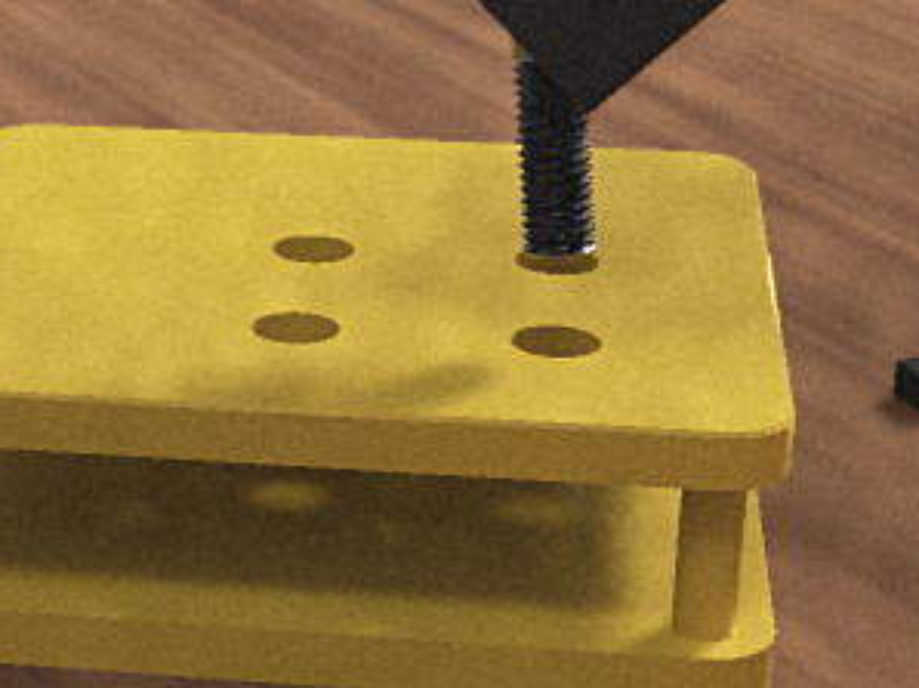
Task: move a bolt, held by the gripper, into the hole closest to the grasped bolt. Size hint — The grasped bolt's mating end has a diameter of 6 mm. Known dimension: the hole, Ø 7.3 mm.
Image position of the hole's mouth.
(555, 341)

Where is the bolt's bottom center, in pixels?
(559, 251)

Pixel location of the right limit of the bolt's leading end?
(597, 249)

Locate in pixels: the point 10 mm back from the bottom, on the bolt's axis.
(553, 128)

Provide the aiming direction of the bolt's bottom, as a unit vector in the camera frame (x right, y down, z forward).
[0.10, 0.97, 0.23]

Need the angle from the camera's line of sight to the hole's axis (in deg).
69

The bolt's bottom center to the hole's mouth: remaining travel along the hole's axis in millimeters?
8 mm

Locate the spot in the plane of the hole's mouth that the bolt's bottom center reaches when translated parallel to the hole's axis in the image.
(554, 340)

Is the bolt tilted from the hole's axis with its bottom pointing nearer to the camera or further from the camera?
Nearer

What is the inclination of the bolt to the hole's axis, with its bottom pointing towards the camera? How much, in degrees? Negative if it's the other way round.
+7
